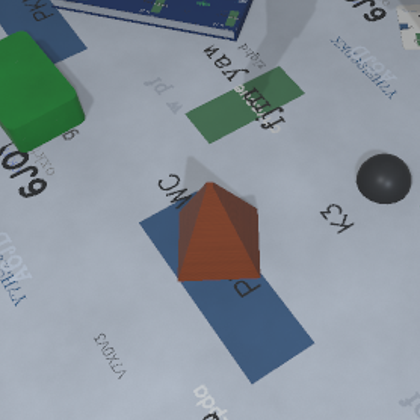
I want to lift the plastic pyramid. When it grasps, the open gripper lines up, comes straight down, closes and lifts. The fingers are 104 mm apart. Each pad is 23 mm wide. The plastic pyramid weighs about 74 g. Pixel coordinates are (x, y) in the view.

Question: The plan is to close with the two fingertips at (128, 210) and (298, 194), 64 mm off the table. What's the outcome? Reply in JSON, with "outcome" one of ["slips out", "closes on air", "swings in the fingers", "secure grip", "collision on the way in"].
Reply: {"outcome": "secure grip"}
